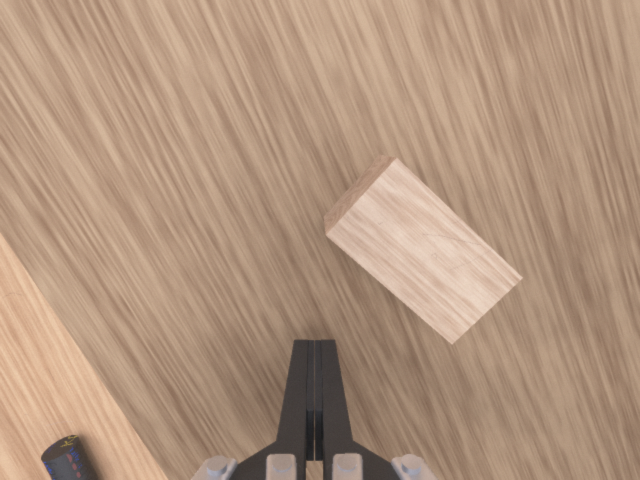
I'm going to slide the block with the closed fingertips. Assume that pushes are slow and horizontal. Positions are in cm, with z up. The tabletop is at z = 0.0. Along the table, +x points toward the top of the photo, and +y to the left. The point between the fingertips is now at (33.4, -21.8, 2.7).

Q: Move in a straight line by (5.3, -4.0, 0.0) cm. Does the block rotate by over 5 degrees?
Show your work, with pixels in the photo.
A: The push goes from (314, 360) to (422, 229).
In the photo, it goes mostly up.
The center of mass is at (413, 244). Projected to the push's height, it's at (420, 251).
The push's line passes left of the center of mass.
Pushing up, left of the center of mass, turns it clockwise.
Answer: Yes.

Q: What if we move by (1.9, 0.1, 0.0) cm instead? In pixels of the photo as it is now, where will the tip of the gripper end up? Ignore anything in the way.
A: (313, 315)

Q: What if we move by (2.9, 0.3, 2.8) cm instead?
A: (305, 326)
